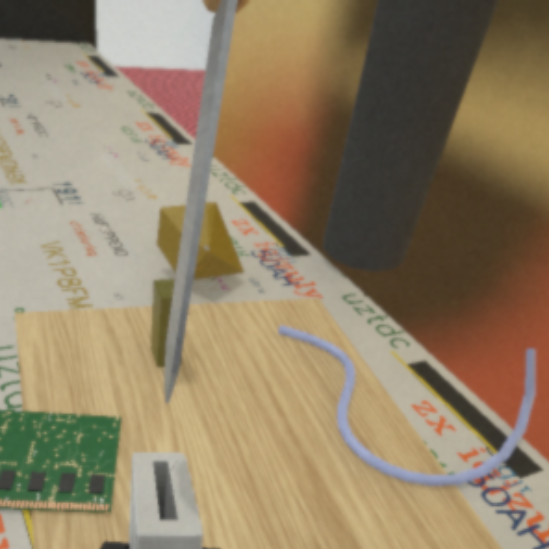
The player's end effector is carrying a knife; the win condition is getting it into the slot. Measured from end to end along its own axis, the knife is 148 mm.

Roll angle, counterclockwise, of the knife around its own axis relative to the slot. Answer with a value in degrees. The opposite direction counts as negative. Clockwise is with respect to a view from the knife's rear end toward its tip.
-2
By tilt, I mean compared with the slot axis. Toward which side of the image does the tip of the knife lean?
Left
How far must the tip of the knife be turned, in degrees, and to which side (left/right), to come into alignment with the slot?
4 degrees, right
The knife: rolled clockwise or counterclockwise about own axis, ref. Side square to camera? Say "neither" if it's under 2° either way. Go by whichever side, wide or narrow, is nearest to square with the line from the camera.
Counterclockwise
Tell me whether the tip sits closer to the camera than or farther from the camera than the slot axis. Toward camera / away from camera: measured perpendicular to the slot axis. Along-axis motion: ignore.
Farther
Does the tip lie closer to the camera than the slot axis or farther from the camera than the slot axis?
Farther
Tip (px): (166, 393)
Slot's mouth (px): (164, 487)
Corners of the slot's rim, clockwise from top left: (152, 460), (168, 460), (178, 520), (159, 520)
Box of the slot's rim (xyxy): [152, 460, 178, 520]
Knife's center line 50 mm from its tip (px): (209, 106)
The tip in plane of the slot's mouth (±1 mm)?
No
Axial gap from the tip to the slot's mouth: 18.4 mm
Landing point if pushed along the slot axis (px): (160, 474)
